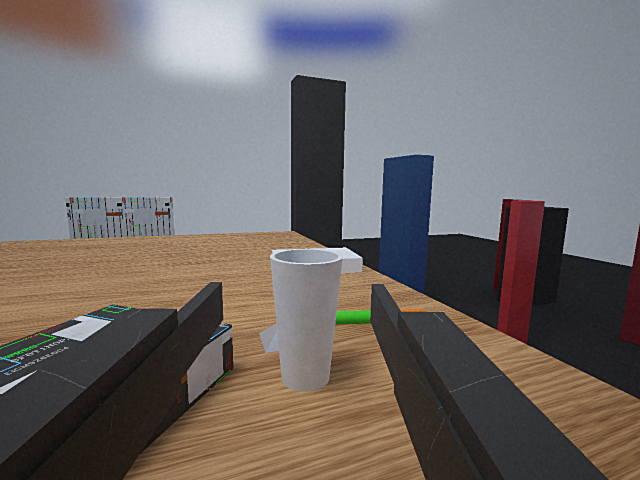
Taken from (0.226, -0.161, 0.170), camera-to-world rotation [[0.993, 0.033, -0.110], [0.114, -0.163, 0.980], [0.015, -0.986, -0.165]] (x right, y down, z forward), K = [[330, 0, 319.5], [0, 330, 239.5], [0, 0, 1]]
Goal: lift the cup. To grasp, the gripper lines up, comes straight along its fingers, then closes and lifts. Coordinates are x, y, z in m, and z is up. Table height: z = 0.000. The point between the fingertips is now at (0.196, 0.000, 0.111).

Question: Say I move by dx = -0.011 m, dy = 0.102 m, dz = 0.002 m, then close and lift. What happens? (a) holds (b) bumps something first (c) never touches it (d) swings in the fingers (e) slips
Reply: a

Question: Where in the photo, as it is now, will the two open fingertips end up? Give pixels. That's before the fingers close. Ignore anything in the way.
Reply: (260, 255) and (353, 256)

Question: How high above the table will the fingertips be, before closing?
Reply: 0.113 m

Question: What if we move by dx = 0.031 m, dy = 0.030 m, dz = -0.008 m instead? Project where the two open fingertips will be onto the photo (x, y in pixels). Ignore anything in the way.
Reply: (294, 297) and (420, 299)

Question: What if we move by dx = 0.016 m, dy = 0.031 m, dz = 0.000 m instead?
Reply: (270, 283) and (395, 285)

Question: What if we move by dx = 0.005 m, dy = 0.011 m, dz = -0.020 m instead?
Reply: (241, 329) and (377, 330)

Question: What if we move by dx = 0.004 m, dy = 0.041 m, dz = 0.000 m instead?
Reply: (255, 278) and (374, 279)
